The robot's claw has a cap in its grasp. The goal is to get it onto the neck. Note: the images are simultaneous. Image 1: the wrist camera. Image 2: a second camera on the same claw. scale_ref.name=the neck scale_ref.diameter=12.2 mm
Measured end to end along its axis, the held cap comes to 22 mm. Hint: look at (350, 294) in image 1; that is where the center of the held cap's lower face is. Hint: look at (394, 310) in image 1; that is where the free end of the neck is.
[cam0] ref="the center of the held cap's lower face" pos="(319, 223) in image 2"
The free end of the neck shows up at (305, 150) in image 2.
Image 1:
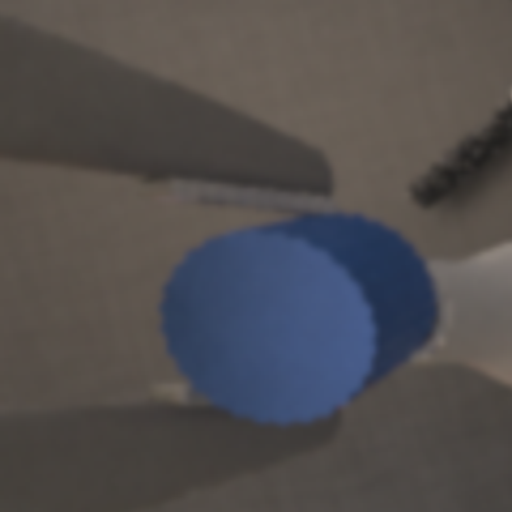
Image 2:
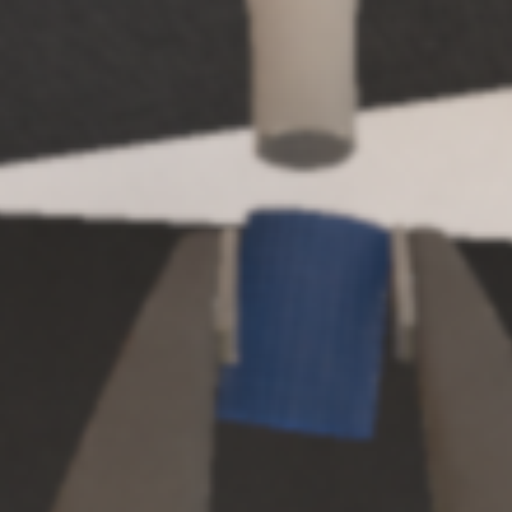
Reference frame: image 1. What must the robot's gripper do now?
Tilt the cap's back end 9° up in the image and 12° away from the camera, pivoting on its leading end. Move the cap 1.4 mm down in the image. Then push it straight on.
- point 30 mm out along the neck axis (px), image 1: (215, 303)
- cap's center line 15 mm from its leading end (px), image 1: (297, 317)
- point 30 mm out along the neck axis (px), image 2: (310, 414)
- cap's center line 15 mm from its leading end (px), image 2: (301, 361)
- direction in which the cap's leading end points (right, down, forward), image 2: [0.14, -0.93, 0.35]
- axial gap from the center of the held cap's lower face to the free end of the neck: 9.1 mm
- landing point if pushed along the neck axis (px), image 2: (317, 150)
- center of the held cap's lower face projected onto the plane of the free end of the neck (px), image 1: (395, 297)
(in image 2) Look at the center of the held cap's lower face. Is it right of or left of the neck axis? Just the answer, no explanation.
right
